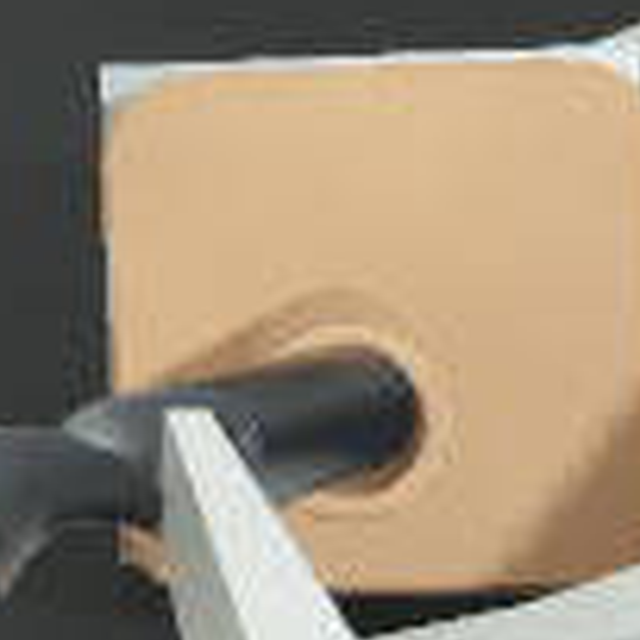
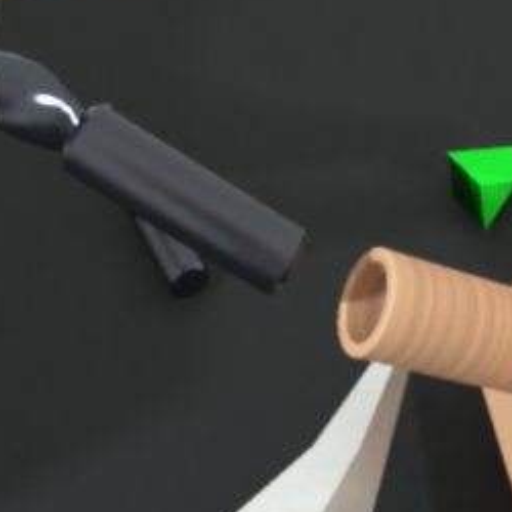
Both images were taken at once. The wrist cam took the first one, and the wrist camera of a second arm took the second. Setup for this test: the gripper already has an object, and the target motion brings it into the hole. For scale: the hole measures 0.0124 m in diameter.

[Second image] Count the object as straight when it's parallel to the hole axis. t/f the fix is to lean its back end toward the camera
true
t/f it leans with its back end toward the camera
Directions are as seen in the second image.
false
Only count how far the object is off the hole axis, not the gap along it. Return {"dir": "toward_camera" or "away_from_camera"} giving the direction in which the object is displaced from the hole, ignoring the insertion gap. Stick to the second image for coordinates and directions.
{"dir": "toward_camera"}
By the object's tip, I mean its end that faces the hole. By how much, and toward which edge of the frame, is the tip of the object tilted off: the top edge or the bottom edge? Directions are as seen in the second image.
14.7° toward the bottom edge
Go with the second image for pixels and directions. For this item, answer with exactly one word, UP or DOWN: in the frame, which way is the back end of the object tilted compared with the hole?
UP
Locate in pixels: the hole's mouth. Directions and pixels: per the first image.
(348, 424)
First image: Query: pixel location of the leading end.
(357, 407)
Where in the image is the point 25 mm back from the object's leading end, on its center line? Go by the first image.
(237, 441)
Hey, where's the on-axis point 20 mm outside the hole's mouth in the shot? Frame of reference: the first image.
(356, 458)
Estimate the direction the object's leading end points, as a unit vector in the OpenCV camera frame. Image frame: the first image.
[0.52, 0.00, 0.85]
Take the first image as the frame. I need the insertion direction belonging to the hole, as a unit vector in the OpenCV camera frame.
[0.18, -0.01, 0.98]
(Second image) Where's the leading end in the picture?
(292, 266)
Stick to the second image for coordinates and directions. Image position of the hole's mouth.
(363, 301)
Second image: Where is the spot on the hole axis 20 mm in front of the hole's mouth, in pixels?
(236, 266)
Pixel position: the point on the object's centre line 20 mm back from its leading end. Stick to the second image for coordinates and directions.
(166, 189)
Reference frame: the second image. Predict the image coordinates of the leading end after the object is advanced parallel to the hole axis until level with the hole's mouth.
(374, 289)
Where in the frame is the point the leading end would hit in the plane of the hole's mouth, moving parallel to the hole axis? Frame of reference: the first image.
(352, 387)
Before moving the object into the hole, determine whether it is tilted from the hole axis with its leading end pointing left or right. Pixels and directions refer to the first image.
Right
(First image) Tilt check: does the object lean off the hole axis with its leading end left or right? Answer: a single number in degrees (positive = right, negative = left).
21.3
